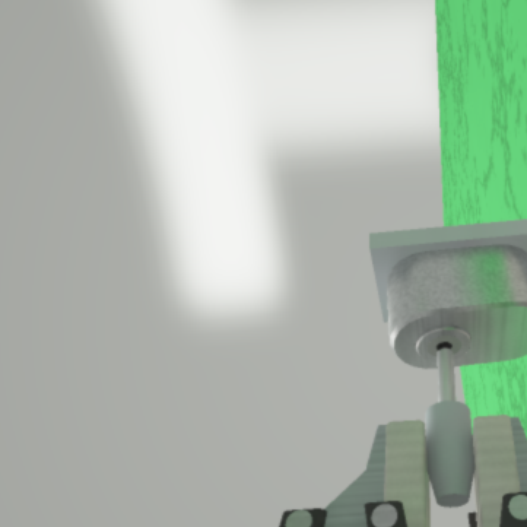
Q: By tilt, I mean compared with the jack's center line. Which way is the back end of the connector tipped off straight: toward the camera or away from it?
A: The back end is tipped toward the camera.

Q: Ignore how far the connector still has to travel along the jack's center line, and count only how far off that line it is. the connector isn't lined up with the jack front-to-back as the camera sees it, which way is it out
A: forward, toward the camera

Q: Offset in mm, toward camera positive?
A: 1.1 mm

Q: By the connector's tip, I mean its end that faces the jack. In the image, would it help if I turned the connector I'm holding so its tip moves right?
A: No
